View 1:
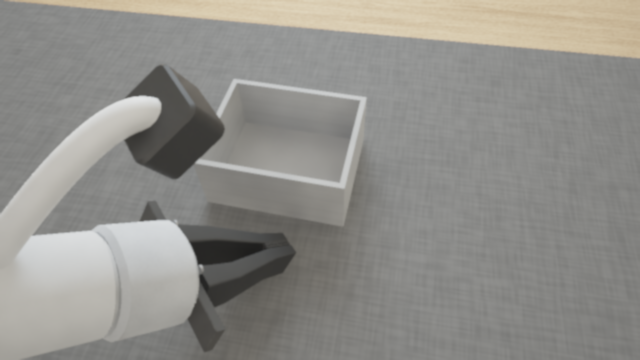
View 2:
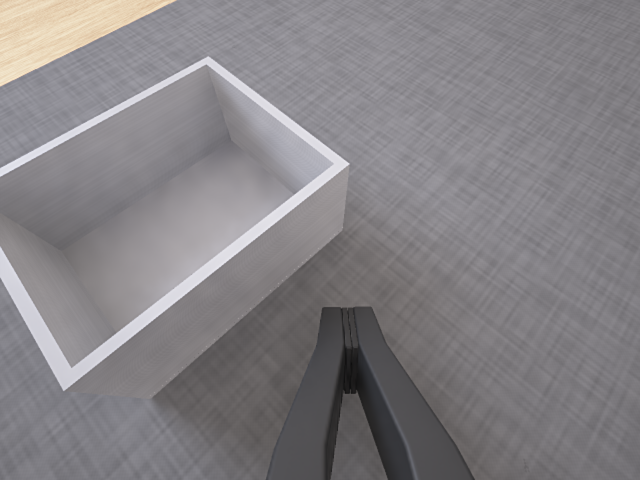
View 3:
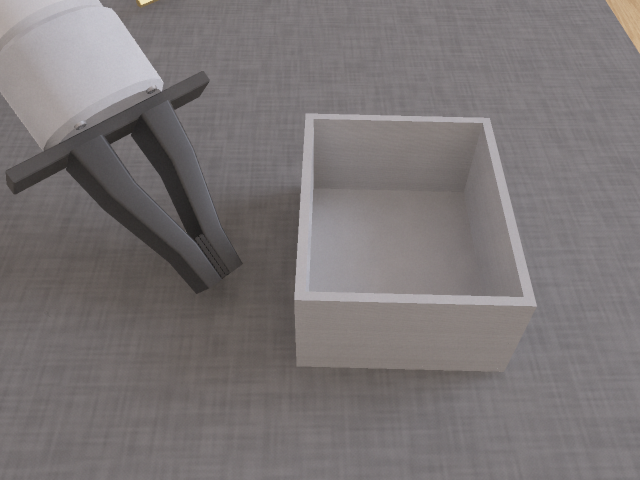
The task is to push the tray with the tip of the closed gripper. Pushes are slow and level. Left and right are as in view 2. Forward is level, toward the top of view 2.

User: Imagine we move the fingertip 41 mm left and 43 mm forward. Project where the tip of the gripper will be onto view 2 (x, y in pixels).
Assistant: (254, 234)

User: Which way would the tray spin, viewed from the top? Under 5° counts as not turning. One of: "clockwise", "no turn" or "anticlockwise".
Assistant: anticlockwise
